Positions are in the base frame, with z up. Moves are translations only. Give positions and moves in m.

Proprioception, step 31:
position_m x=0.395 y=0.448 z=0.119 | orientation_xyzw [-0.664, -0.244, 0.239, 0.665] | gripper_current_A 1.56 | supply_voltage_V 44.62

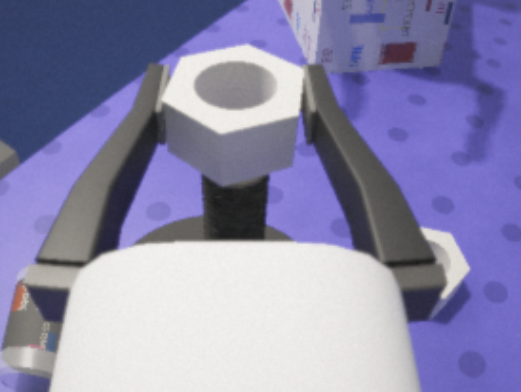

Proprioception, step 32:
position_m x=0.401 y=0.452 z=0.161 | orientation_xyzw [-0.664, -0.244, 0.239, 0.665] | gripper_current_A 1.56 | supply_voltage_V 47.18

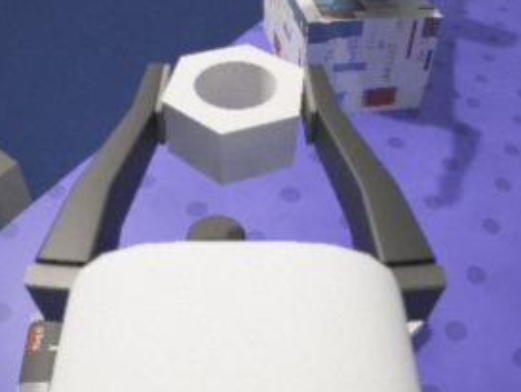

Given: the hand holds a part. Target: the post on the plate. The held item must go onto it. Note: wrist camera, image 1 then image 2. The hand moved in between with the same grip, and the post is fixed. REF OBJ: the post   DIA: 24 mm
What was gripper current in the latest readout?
1.56 A
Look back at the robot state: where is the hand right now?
x=0.401 y=0.452 z=0.161
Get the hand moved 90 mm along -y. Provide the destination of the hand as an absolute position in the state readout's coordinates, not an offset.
x=0.401 y=0.362 z=0.161
